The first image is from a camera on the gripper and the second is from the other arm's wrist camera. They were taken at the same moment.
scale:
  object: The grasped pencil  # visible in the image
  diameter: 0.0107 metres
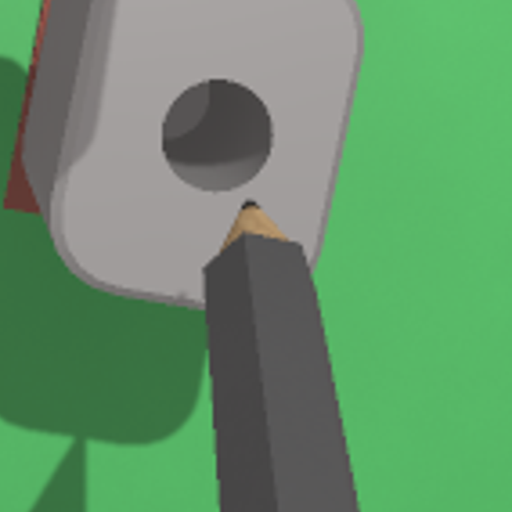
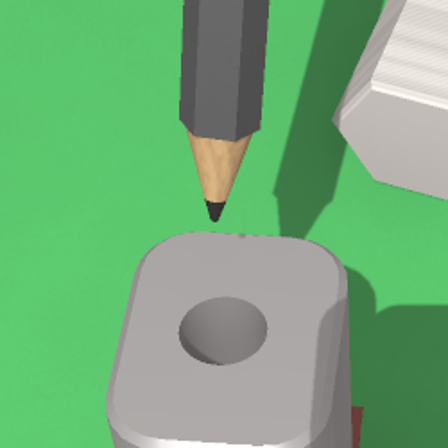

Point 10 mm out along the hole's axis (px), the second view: [217, 283]

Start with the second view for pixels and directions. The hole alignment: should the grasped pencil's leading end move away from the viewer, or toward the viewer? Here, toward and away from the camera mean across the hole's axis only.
Toward

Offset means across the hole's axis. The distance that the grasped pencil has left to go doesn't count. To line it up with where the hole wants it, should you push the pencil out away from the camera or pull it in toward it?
Pull in
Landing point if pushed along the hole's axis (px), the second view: [225, 310]
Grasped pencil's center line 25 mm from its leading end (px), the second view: [224, 41]
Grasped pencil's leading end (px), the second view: [214, 220]
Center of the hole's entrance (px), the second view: [223, 330]

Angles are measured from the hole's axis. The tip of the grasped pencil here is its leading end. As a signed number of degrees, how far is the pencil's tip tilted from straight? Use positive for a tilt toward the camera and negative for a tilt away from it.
+17.6°

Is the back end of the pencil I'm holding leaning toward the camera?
No.
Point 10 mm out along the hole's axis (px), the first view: [236, 151]
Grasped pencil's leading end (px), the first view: [249, 203]
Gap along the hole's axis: 18 mm
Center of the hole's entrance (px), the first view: [217, 135]
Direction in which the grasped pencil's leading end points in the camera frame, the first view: [0.05, -0.36, 0.93]
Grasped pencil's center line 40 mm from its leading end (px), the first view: [285, 472]
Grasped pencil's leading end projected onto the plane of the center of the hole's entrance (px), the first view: [212, 169]

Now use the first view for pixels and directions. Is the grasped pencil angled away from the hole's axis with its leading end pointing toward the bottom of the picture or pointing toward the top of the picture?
Up

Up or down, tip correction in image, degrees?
Down 17.7°
